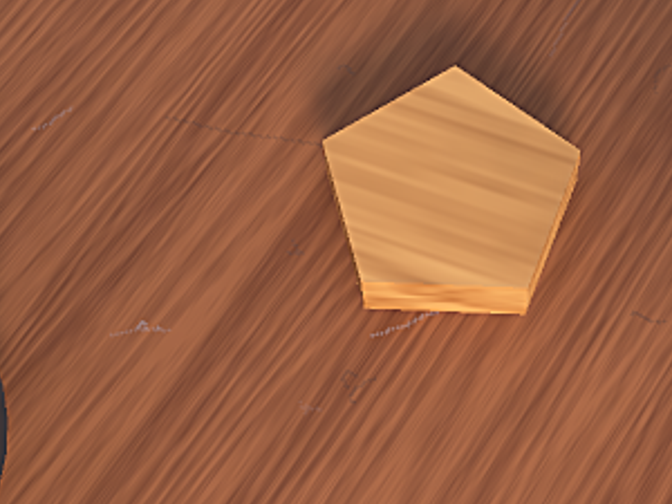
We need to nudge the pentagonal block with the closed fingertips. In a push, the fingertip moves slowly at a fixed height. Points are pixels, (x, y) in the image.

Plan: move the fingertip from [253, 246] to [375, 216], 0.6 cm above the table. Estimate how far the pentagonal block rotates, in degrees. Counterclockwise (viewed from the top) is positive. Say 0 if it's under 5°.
0
